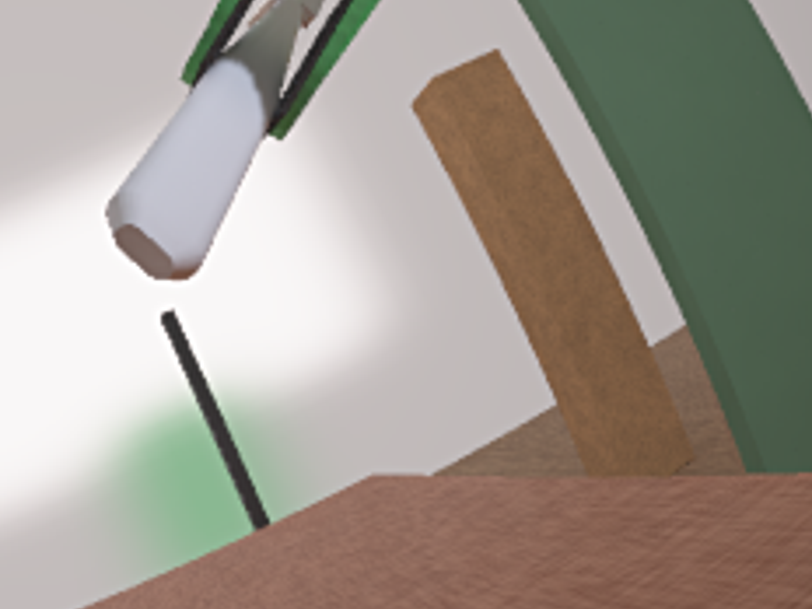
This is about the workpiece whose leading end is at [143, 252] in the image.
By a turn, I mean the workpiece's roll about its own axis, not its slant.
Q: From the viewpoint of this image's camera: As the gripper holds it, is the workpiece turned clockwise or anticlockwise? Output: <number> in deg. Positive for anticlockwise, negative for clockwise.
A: -13
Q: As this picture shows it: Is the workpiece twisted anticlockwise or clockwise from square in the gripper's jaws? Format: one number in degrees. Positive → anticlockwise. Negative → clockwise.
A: -13
